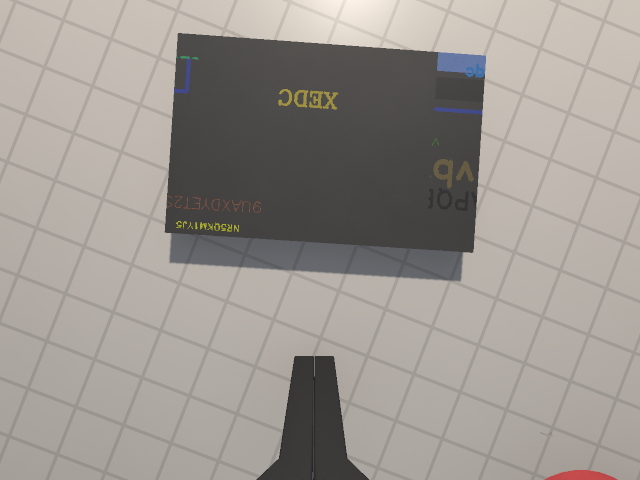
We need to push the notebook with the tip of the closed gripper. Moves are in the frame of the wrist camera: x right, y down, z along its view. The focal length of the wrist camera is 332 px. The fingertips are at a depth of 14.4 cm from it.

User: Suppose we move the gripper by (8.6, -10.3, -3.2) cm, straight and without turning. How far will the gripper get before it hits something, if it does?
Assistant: All the way

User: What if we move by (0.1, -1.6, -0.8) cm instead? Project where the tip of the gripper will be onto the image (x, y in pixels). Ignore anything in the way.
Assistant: (315, 345)
